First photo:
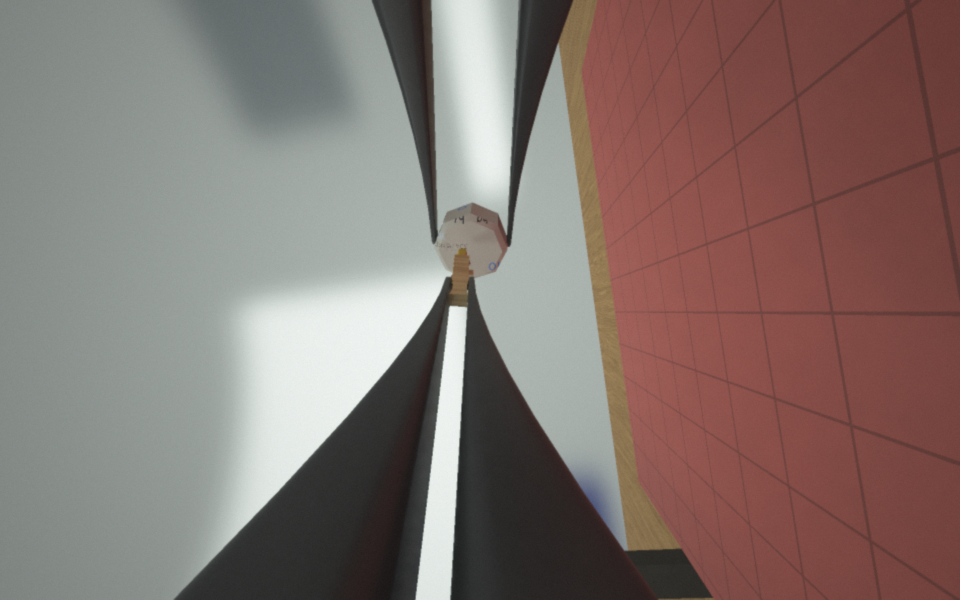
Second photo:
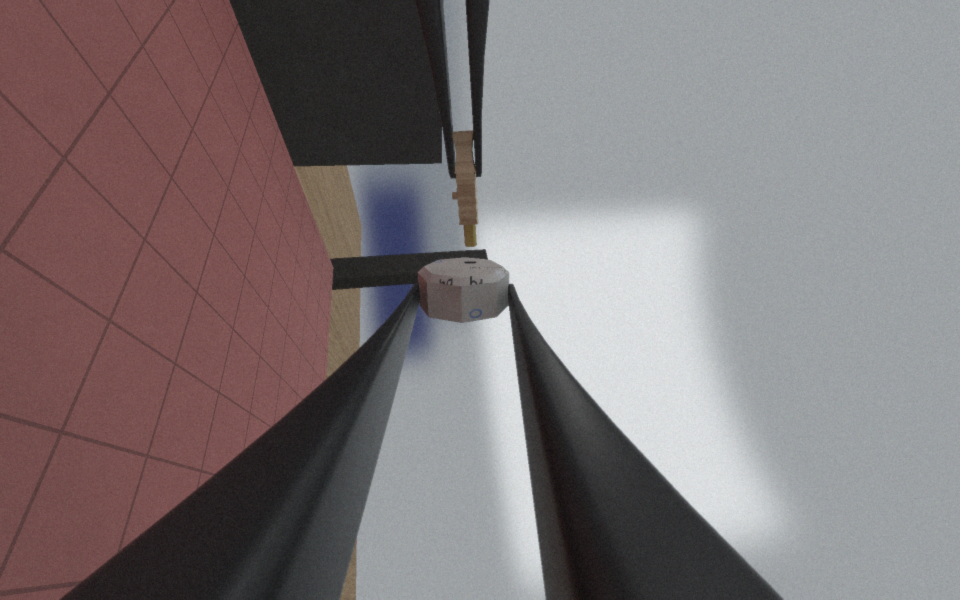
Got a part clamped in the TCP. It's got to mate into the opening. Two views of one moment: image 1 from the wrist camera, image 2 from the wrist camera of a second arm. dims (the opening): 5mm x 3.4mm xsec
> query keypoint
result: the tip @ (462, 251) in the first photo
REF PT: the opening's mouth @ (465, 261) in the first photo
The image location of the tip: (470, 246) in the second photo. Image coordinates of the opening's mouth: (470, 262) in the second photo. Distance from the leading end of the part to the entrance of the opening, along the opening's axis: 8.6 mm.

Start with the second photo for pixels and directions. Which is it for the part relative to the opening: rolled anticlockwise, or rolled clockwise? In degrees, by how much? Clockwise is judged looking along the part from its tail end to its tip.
Hard to tell from this view: somewhere between 9.0° clockwise and 20.0° anticlockwise. I'd look again from closer, or from another side.
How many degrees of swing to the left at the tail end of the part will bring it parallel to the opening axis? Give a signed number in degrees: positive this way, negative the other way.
-3.2
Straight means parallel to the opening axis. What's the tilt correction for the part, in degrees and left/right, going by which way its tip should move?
3.2° left
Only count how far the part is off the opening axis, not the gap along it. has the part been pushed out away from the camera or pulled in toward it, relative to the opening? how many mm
pulled in toward the camera, 10.2 mm
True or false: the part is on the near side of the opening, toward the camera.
True
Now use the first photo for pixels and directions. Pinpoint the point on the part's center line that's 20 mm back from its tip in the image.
(460, 274)
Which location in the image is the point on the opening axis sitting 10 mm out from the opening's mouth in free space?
(463, 272)
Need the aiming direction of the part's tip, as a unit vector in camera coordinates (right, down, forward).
[-0.01, -0.58, 0.81]
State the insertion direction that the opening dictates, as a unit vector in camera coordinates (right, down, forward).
[0.05, -0.58, 0.81]
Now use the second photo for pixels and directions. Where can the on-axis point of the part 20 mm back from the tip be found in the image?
(466, 189)
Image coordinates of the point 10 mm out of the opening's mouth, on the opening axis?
(470, 237)
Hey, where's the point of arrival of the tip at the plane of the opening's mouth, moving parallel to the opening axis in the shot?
(470, 269)
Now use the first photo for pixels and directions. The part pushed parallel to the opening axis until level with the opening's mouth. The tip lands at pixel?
(463, 242)
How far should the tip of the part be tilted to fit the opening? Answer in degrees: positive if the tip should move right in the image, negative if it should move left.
+3.2°
